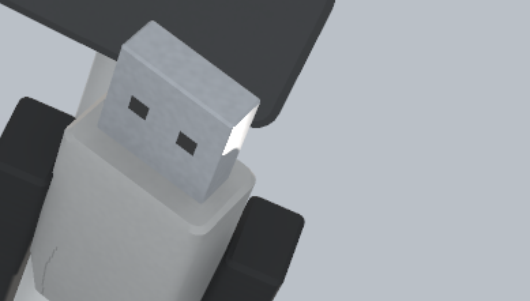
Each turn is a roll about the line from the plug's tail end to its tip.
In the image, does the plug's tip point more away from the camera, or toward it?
toward

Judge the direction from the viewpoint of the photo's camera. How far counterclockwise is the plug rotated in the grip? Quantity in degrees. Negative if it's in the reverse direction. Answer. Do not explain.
-18

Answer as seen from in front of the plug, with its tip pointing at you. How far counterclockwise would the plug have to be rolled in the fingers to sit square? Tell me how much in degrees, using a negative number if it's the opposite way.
18

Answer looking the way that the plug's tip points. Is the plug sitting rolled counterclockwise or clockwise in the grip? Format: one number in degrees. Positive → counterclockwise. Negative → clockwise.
18

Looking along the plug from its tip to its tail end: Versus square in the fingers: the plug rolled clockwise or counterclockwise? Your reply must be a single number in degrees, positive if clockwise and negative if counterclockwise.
18
